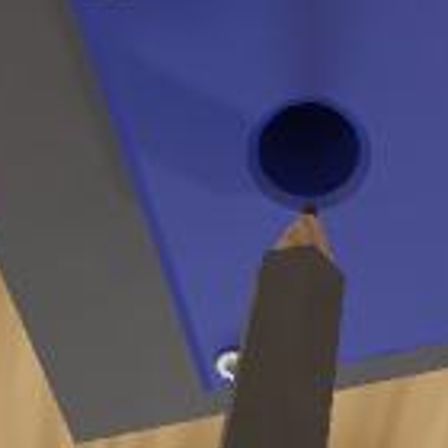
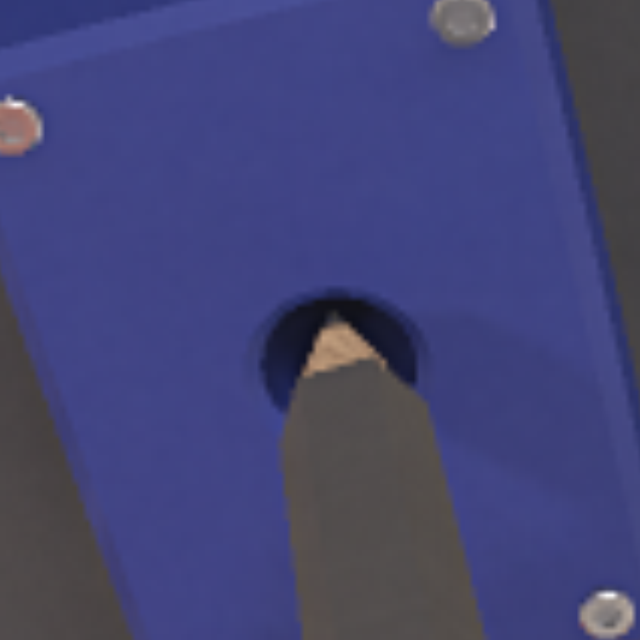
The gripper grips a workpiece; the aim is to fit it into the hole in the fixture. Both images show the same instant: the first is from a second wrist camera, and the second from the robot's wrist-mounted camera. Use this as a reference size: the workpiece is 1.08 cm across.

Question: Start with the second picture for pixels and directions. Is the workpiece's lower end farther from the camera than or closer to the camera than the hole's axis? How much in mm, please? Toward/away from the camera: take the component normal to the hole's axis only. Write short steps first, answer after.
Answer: The second picture: leading end at x=334, y=320, hole at x=338, y=373
The first picture: leading end at x=310, y=208, hole at x=309, y=155
Let g be the gap along the axis, d the offset away from the second picture's camera, and s the offset to the right in the second picture
s ≈ -0.8 mm
In the second picture it looks -4.1 mm out along the axis: 0.43 g + 0.9 d = -4.1
In the first picture it looks 6.2 mm out along the axis: 0.44 g - 0.87 d - 0.2 s = 6.2
Solving: g = 2.4 mm, d = -5.7 mm
Final answer: Closer, 5.7 mm

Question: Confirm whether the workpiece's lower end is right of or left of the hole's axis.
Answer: Left

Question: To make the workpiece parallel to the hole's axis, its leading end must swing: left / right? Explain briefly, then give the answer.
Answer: Leading end at x=334, y=320
30 mm back along its center line: x=368, y=506
If it were straight, that would be at x=313, y=505
The difference has a component of 54.8 px right
At about 15.18 px/mm, that's 54.8 / 15.18 = 3.6 mm
Its back end leans asin(3.6 / 30) = 7° that way, so its leading end points left
Final answer: Right
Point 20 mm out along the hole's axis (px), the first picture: x=317, y=238
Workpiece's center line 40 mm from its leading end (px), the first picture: x=279, y=400
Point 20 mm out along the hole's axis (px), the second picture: x=325, y=492
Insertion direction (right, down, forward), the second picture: [0.00, -0.57, 0.82]
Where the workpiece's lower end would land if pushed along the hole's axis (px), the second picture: x=335, y=307
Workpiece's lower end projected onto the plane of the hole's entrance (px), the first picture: x=309, y=198
